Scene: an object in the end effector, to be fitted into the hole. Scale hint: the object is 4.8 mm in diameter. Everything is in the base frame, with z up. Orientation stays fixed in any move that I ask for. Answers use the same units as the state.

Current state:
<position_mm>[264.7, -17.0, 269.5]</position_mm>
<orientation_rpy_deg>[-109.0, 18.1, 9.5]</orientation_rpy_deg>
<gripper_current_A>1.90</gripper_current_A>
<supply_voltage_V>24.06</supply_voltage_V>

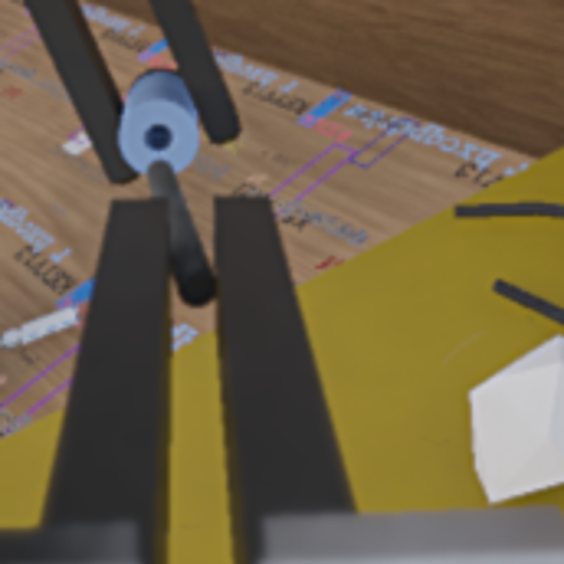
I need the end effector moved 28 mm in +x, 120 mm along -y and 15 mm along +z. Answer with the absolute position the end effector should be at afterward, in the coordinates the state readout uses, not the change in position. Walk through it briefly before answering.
Now at [264.7, -17.0, 269.5]
Move by [28.0, -120.0, 15.0]
x: 264.7 + 28.0 = 292.7
y: -17.0 - 120.0 = -137.0
z: 269.5 + 15.0 = 284.5
Answer: [292.7, -137.0, 284.5]
